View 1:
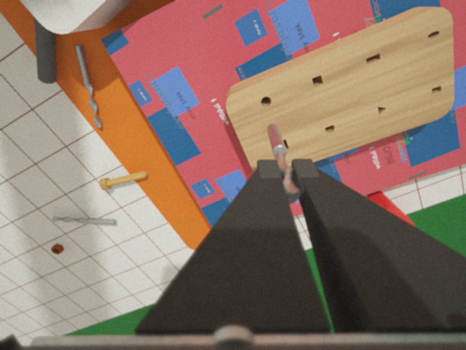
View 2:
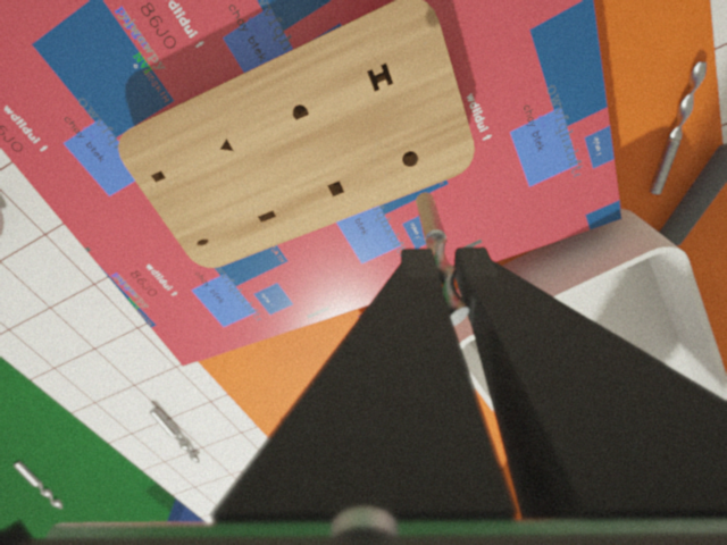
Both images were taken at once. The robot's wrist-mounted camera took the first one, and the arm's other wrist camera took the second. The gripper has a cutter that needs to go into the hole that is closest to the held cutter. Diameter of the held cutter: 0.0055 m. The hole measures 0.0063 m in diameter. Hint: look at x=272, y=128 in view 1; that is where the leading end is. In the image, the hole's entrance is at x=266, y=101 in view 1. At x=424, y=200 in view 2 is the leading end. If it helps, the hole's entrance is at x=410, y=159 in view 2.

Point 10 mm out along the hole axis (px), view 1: x=267, y=107
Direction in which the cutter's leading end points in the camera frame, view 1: [0.01, -0.50, 0.87]
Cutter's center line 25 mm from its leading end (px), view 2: x=435, y=238
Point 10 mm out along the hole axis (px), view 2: x=412, y=167
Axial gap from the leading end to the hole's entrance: 43 mm
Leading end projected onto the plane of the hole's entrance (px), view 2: x=412, y=158
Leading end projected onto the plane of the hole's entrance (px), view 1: x=264, y=102
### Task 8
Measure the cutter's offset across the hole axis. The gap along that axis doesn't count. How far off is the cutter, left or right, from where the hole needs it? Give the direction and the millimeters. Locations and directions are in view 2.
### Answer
1 mm right
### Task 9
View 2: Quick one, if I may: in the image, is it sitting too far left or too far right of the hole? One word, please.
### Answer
right
